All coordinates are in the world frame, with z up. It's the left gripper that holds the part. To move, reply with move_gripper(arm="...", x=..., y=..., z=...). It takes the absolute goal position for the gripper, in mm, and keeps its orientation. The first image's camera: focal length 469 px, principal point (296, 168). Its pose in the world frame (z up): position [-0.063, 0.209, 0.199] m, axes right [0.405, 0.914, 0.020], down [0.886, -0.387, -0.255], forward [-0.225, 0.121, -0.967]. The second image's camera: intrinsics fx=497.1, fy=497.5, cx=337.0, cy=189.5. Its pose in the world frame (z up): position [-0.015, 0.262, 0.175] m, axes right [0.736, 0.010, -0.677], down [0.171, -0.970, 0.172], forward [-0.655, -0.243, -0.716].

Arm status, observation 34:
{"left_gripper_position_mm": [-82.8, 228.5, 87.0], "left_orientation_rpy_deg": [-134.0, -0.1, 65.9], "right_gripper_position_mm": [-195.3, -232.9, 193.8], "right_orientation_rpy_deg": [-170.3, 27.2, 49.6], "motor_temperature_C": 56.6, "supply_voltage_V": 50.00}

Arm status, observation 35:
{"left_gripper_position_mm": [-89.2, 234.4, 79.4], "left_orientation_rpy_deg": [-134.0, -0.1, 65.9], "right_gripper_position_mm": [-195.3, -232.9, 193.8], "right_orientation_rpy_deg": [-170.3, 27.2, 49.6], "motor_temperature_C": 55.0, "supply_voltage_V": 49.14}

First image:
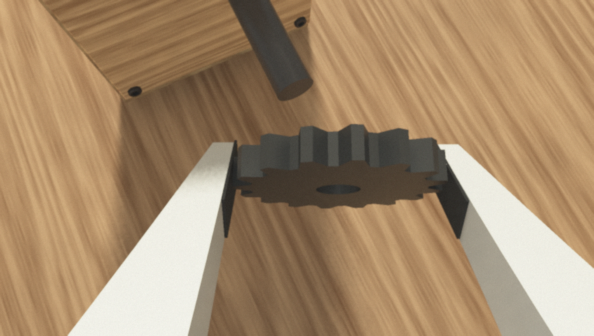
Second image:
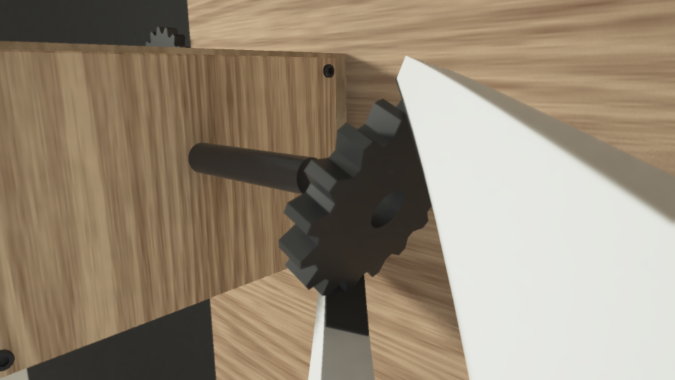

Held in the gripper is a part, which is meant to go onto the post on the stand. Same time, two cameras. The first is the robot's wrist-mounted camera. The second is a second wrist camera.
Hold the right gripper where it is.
move_gripper(arm="right", x=-195.3, y=-232.9, z=193.8)
